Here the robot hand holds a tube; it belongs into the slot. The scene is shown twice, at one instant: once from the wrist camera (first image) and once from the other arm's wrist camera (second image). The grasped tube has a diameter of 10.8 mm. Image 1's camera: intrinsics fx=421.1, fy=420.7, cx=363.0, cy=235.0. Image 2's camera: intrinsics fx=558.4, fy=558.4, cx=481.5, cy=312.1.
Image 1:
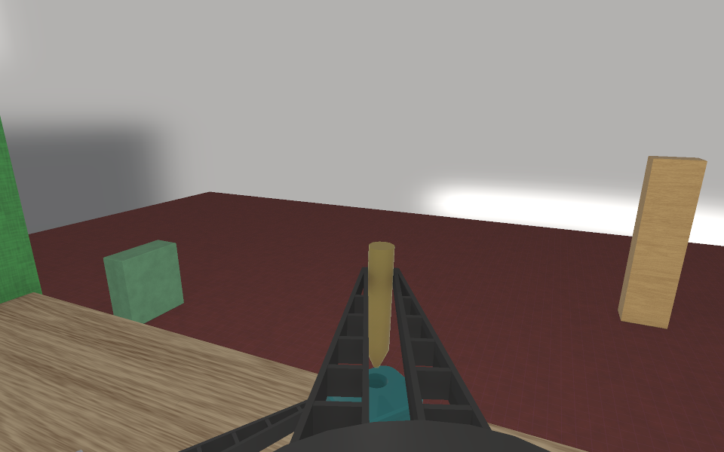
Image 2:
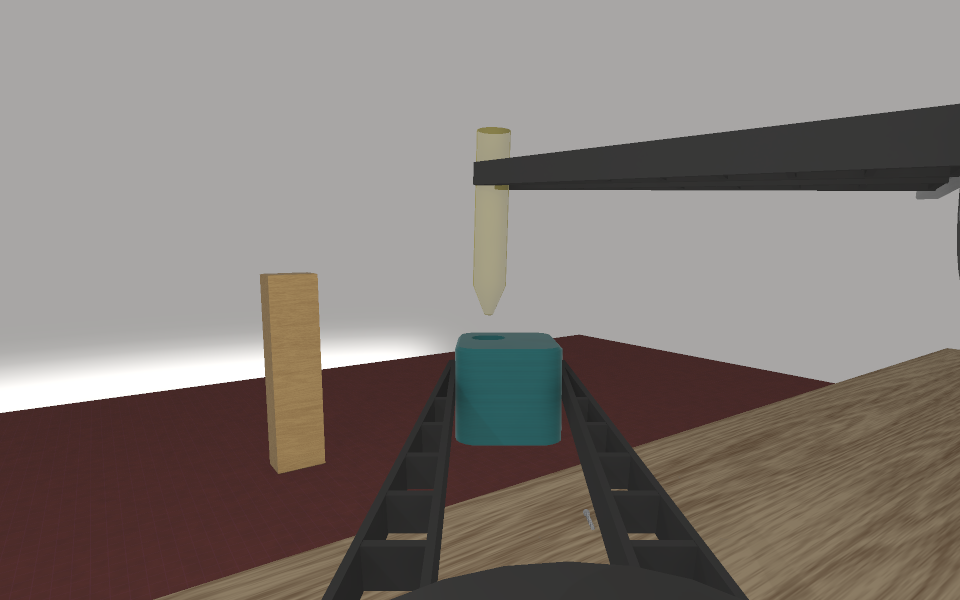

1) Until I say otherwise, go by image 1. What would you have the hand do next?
It's lined up and straight, so guide it straight in.
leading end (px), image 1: [376, 366]
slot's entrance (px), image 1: [375, 380]
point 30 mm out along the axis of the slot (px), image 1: [378, 322]
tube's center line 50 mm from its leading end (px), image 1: [380, 265]
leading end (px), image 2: [488, 314]
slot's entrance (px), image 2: [488, 337]
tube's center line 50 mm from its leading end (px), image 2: [492, 159]
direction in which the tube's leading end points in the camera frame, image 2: [-0.03, 0.99, 0.12]
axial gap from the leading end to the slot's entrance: 7.6 mm
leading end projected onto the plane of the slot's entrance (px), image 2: [488, 337]
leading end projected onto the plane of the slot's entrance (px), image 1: [375, 380]
